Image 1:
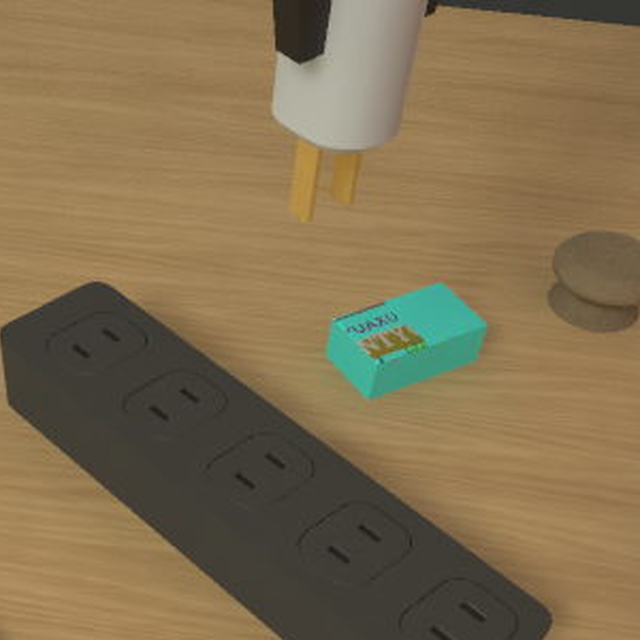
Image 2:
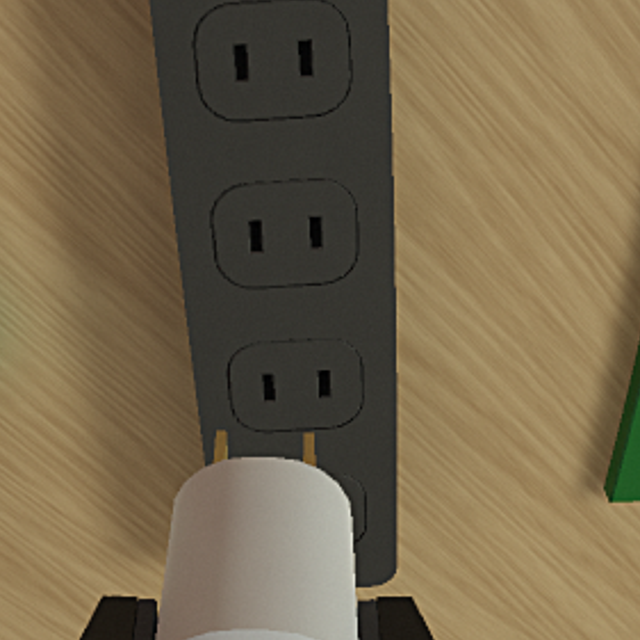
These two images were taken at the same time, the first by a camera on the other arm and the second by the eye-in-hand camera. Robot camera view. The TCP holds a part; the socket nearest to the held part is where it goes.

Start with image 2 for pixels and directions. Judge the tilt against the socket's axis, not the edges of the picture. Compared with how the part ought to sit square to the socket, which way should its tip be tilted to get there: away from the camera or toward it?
Away from the camera

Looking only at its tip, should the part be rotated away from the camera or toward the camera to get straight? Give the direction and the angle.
Away from the camera, 2°

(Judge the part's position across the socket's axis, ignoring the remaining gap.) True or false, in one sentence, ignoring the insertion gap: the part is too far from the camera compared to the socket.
False, it is not too far from the camera.

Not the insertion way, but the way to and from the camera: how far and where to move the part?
2 mm farther from the camera

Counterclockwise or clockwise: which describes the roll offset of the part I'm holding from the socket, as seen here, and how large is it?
Clockwise, 4°.

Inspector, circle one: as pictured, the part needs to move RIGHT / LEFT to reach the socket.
Right

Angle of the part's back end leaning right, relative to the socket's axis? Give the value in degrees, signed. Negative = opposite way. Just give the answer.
-1
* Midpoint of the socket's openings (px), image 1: (260, 470)
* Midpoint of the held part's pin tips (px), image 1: (320, 209)
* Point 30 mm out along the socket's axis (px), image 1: (273, 385)
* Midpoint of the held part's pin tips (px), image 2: (265, 447)
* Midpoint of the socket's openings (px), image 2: (285, 235)
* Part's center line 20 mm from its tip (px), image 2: (261, 541)
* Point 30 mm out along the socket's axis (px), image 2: (287, 303)
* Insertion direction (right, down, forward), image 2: [0.00, -0.50, 0.87]
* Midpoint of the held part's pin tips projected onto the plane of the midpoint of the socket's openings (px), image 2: (265, 225)
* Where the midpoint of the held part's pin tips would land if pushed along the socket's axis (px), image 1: (276, 468)
